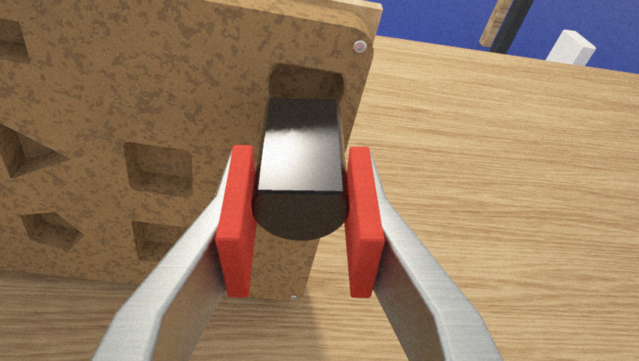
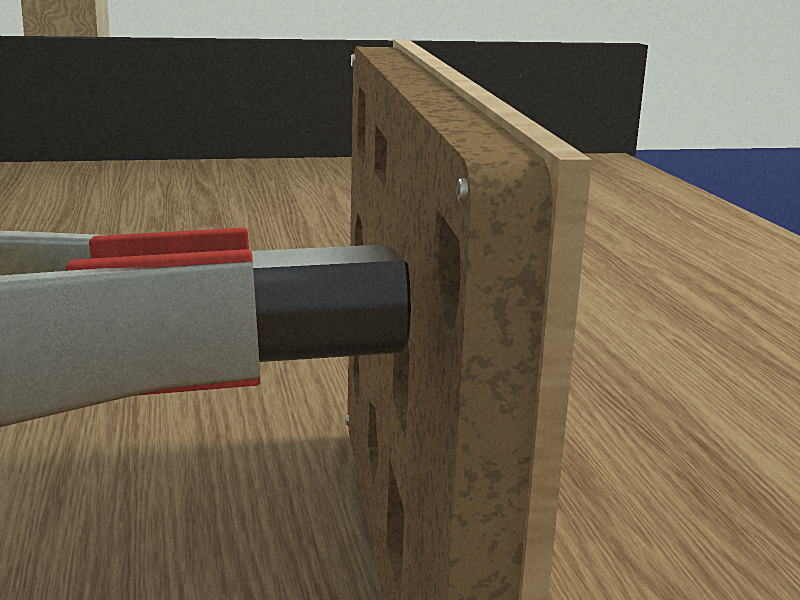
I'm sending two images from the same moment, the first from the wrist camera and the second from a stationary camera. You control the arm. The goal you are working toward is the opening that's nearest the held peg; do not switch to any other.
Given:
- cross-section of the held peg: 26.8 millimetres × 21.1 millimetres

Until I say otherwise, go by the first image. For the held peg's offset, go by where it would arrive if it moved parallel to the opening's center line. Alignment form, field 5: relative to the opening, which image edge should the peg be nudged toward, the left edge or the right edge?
Right edge
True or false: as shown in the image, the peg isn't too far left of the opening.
False
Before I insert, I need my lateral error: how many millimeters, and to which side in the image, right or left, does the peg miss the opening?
0.8 mm, left
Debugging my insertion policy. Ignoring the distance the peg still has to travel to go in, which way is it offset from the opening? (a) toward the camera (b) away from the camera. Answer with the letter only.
b
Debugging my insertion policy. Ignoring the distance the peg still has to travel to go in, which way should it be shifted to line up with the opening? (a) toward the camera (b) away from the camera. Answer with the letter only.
a
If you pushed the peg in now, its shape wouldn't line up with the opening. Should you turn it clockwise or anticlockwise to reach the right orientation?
Turn it clockwise.
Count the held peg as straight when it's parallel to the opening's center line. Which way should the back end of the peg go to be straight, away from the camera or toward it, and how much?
Toward the camera, 2 degrees.
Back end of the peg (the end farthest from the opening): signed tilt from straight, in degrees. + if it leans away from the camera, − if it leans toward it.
2°
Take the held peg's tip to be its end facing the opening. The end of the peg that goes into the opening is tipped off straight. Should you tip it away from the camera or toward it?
away
